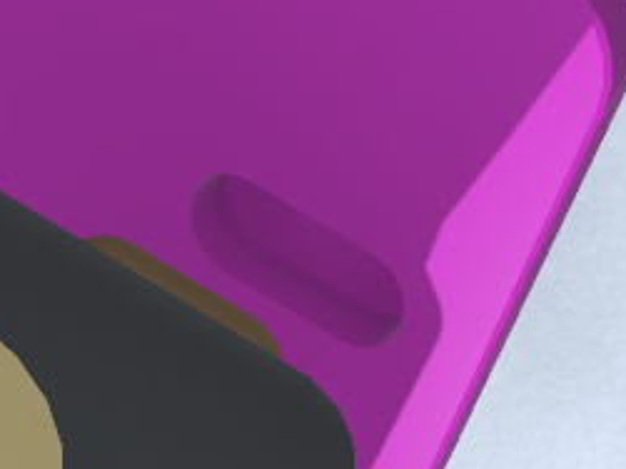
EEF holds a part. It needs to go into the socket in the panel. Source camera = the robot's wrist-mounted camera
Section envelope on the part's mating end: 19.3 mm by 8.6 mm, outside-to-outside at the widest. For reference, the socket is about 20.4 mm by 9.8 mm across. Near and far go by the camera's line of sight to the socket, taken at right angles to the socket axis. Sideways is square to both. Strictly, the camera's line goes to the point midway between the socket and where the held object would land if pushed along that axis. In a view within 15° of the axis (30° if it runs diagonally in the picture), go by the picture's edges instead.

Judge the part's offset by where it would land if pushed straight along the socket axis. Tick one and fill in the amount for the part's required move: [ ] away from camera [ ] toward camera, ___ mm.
Toward camera, 4.3 mm
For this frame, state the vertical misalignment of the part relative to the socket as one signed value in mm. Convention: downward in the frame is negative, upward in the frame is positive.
+2.9 mm
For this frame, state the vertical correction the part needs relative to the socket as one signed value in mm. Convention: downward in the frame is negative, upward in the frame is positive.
-2.9 mm
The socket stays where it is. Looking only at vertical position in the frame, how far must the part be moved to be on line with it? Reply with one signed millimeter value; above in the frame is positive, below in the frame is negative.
-2.9 mm
